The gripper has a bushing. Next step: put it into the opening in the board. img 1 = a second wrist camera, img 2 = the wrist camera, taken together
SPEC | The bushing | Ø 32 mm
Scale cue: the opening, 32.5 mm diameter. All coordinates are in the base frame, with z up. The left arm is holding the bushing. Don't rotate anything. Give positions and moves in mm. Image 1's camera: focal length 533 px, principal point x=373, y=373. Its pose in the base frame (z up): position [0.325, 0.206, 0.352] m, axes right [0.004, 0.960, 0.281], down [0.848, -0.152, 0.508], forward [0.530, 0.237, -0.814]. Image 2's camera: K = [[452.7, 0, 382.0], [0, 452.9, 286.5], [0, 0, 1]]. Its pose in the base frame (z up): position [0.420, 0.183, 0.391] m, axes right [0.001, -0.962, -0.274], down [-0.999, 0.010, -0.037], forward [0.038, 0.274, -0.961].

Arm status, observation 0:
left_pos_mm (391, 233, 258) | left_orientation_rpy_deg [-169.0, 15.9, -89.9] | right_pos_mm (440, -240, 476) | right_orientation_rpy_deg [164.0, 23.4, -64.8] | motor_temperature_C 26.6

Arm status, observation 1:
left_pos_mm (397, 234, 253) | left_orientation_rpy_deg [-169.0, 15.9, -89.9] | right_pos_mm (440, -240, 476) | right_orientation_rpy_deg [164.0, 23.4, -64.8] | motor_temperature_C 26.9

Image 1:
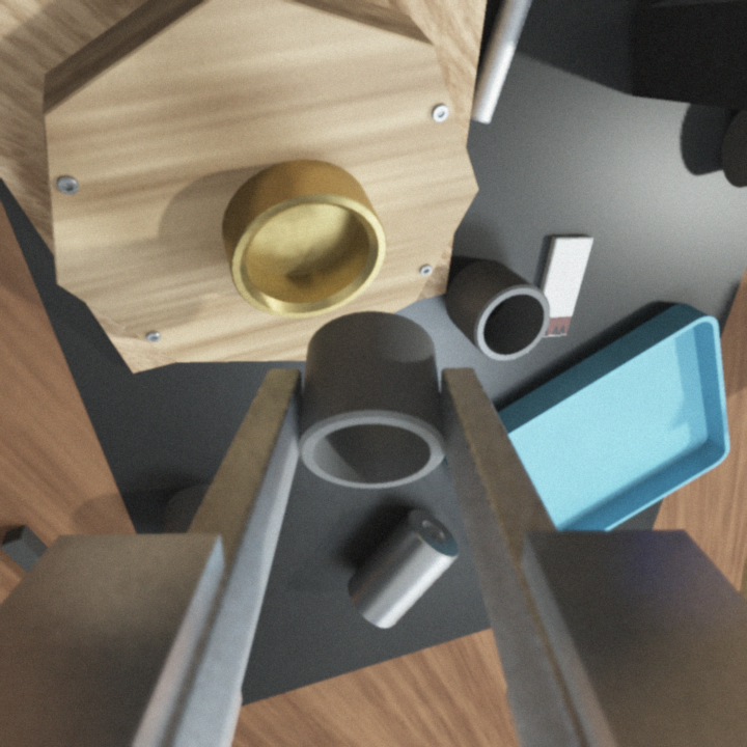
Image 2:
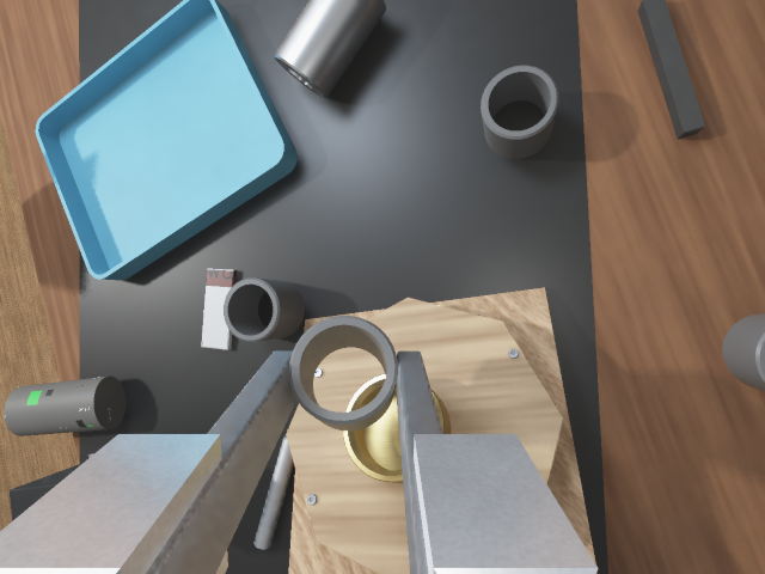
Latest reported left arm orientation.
[-169.0, 15.9, -89.9]
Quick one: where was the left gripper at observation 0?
(391, 233, 258)
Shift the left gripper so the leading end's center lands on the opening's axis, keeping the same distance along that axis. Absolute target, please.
(388, 225, 257)
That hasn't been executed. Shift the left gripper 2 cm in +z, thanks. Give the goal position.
(397, 234, 273)
